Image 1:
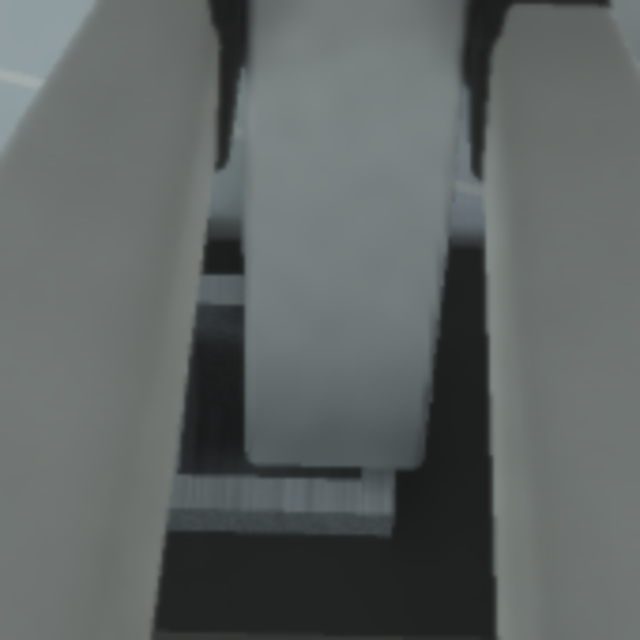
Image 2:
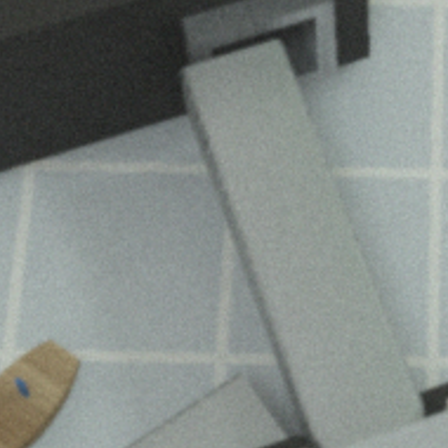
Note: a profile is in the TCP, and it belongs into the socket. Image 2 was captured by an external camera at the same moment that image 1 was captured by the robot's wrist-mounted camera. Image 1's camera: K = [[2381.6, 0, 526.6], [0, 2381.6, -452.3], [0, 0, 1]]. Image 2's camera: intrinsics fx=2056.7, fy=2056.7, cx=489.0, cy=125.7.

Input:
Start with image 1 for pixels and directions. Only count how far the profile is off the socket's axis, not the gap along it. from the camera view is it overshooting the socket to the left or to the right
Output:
to the right

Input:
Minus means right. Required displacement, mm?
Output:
5.4 mm

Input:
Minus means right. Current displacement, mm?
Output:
-5.4 mm
